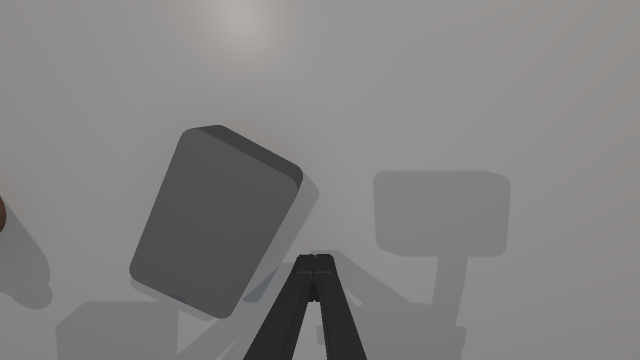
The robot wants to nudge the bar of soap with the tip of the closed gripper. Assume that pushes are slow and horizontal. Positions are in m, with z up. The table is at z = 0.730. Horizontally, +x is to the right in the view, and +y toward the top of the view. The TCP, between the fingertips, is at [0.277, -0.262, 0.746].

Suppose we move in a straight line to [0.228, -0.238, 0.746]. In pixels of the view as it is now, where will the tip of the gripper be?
[227, 229]

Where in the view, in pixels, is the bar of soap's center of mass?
[219, 222]

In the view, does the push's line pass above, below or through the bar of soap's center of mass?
Through it

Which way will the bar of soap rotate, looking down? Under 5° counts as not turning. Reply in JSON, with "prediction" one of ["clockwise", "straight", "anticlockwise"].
{"prediction": "straight"}

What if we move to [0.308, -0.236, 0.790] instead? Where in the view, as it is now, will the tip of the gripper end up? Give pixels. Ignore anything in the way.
[391, 278]

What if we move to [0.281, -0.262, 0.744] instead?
[323, 266]

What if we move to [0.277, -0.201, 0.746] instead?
[315, 164]
